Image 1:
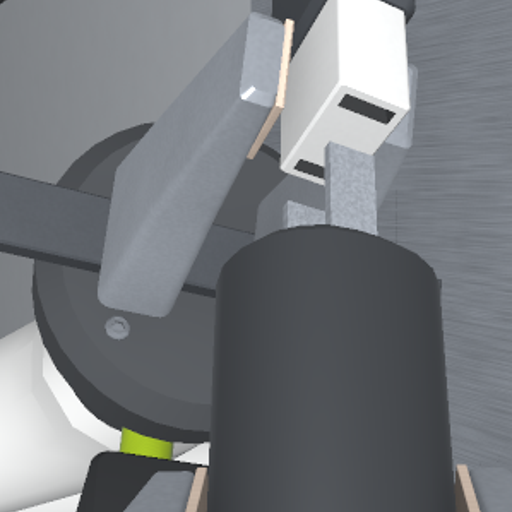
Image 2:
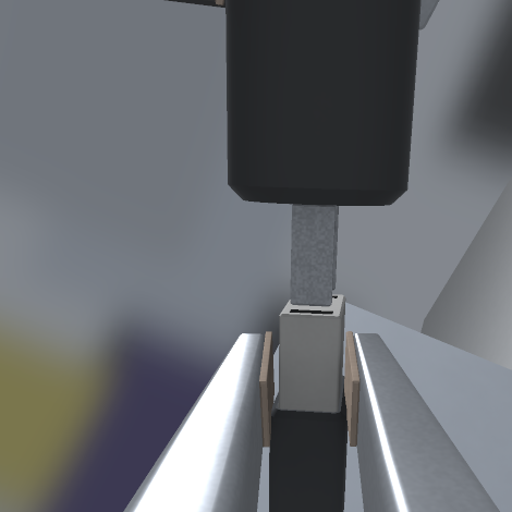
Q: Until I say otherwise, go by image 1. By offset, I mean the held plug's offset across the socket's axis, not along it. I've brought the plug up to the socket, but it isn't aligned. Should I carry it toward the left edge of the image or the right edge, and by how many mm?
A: The right edge, 2.1 mm
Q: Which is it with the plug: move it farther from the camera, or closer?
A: Move it closer to the camera, 4.5 mm.
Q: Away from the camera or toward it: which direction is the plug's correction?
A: Toward the camera.
